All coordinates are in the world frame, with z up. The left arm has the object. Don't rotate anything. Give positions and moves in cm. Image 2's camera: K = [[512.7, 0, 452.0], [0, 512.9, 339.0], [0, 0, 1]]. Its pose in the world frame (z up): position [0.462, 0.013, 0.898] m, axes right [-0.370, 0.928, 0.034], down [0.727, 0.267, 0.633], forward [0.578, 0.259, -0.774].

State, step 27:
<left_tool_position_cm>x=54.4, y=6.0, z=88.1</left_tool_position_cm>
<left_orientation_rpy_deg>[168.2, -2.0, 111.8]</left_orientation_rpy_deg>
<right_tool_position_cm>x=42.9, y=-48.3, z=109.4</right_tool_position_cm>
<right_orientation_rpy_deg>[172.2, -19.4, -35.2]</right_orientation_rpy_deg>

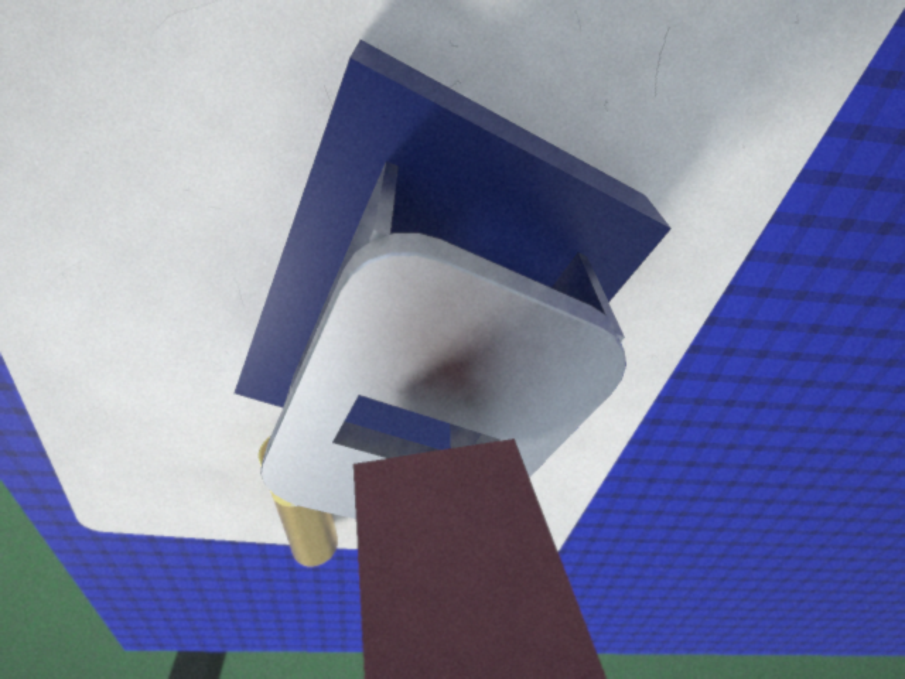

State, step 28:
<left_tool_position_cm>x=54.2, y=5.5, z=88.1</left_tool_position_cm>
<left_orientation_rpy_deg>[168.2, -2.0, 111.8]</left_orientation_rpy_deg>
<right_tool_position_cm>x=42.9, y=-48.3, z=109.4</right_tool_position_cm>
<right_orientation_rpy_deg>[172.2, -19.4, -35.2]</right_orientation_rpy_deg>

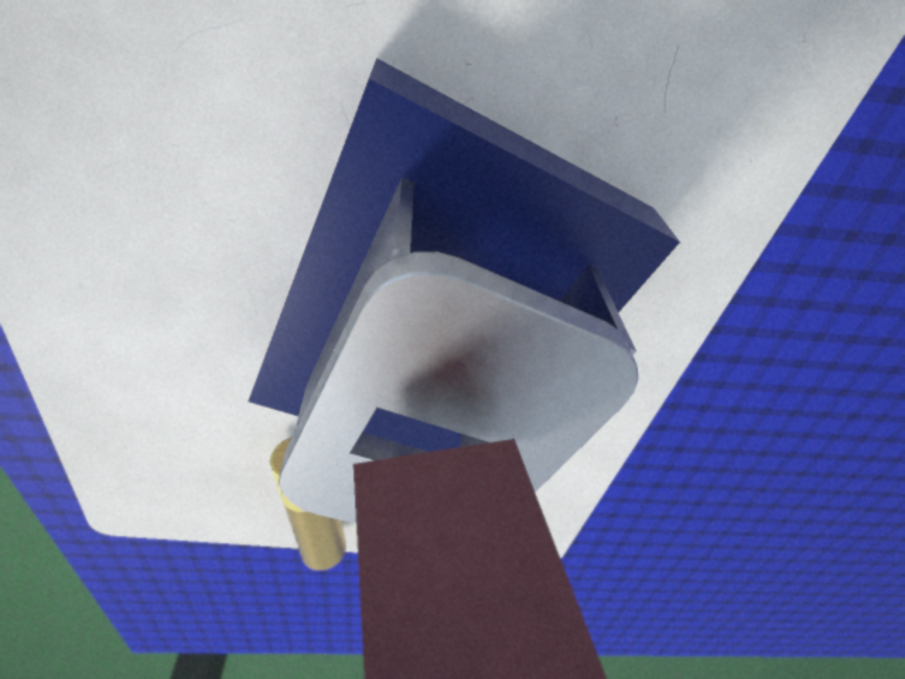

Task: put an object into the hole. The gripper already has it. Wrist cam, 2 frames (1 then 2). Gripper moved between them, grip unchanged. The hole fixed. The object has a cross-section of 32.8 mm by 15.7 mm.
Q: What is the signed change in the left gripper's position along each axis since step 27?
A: x=-0.2, y=-0.5, z=0.0

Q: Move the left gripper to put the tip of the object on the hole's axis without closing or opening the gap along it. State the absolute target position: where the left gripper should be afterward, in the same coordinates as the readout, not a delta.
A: x=54.7, y=5.6, z=88.1

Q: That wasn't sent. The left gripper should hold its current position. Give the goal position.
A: x=54.2, y=5.5, z=88.1
